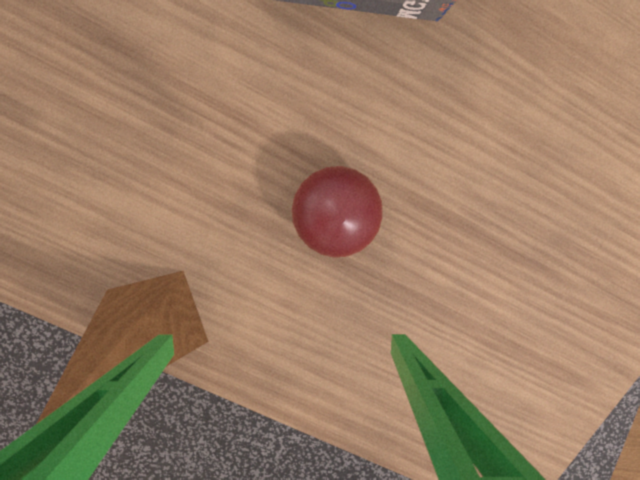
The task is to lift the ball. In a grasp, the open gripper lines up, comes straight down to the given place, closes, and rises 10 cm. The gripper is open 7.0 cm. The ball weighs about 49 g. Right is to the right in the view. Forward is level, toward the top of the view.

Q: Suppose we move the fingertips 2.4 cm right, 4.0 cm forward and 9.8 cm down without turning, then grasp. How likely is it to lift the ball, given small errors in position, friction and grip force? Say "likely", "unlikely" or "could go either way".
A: could go either way

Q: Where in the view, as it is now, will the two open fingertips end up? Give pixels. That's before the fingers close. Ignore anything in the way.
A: (276, 192) and (398, 192)

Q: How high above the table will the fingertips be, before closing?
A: 3.3 cm
